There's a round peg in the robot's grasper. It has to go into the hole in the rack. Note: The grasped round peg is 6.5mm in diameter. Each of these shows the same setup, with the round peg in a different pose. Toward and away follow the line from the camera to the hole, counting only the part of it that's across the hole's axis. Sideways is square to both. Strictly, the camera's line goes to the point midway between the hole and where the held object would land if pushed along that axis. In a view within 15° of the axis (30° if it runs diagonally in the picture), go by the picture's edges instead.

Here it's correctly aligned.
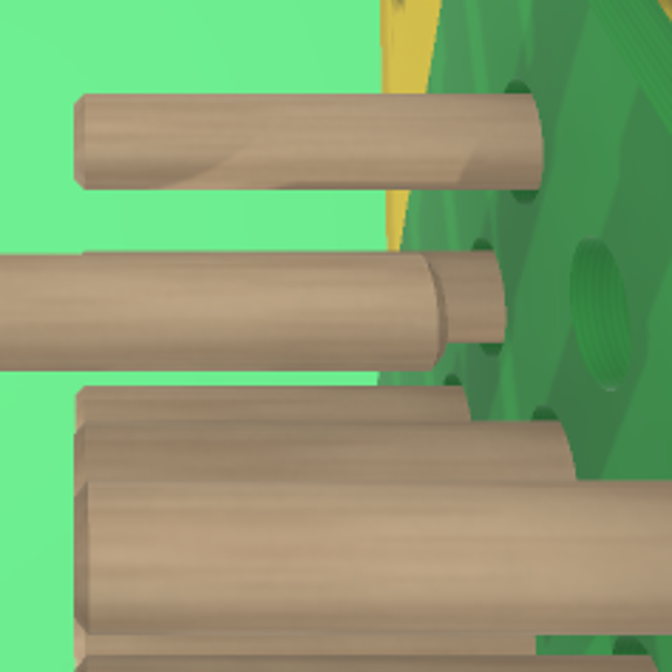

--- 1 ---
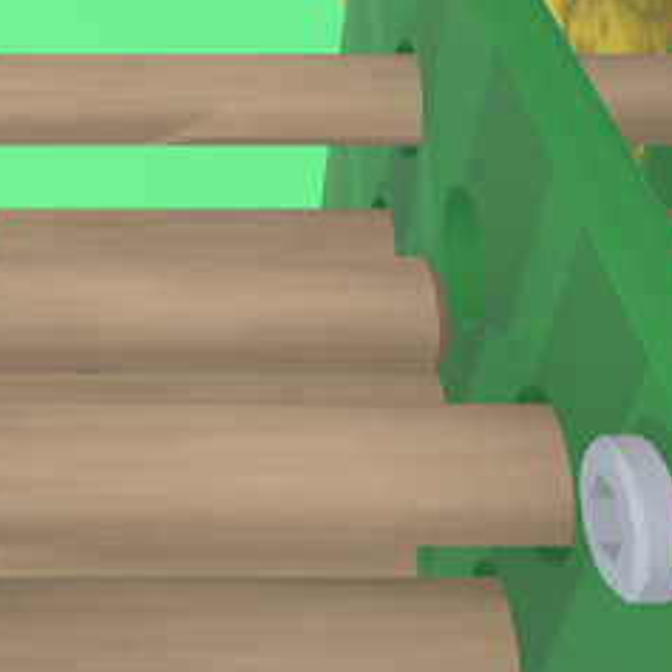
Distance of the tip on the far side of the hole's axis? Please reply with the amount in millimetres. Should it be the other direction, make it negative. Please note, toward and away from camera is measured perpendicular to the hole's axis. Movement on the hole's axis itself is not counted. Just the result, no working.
-3
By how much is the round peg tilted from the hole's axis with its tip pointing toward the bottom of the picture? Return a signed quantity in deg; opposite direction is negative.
0
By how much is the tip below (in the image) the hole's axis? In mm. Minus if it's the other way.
3
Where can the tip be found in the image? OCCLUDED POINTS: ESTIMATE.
[435, 315]

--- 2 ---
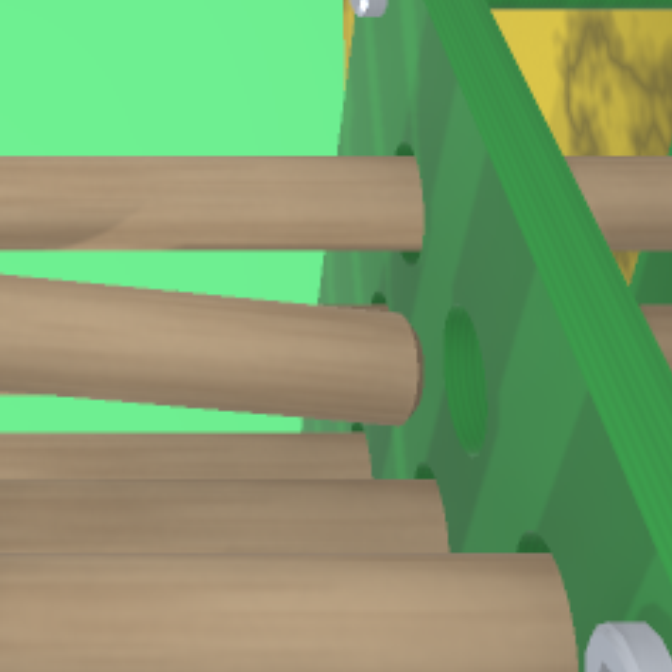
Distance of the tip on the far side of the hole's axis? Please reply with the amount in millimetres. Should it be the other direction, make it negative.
2
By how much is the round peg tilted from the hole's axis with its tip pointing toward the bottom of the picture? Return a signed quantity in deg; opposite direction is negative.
5
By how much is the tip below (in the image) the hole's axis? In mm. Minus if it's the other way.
-1
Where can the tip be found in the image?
[407, 369]

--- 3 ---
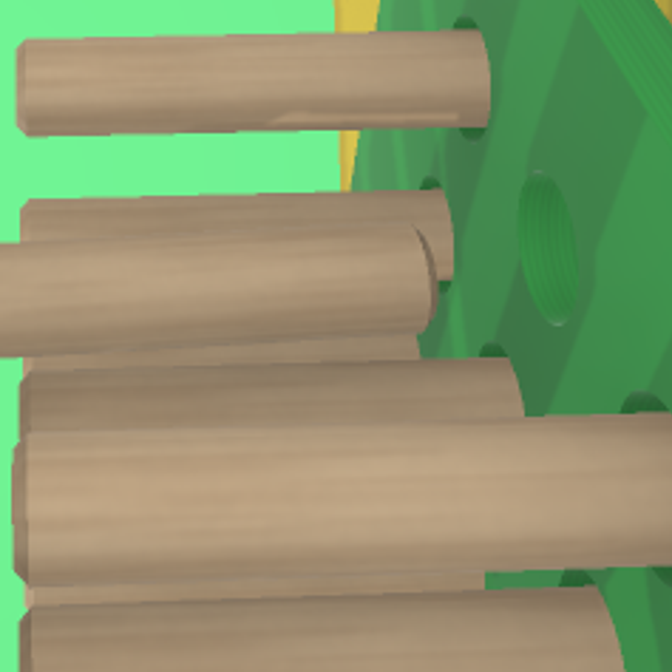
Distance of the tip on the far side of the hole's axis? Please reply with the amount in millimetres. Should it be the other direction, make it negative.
4
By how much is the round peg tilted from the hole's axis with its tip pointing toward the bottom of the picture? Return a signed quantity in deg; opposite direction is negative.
-2
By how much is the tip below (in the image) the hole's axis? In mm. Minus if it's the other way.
1
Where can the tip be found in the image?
[422, 275]

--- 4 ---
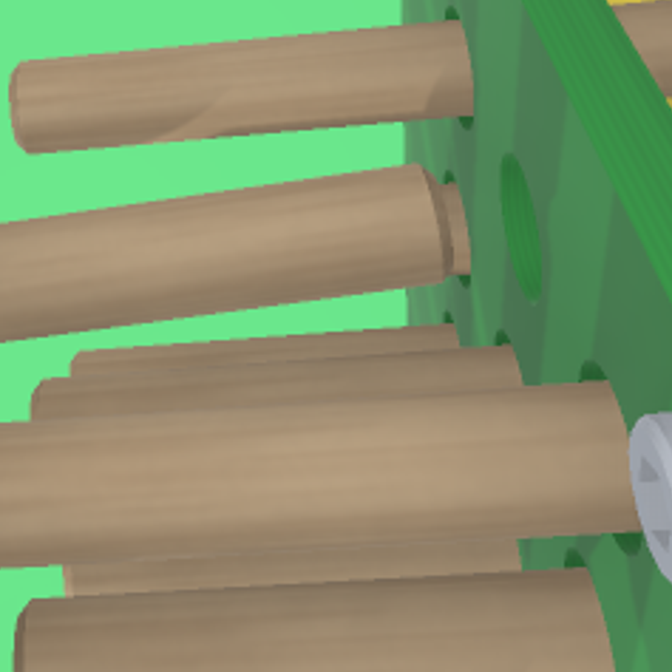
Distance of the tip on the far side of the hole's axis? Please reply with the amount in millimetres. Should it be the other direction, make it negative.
-4
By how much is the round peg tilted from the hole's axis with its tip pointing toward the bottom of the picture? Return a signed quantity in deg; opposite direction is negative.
-3
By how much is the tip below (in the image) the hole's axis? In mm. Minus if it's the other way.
-1
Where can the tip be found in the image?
[442, 220]
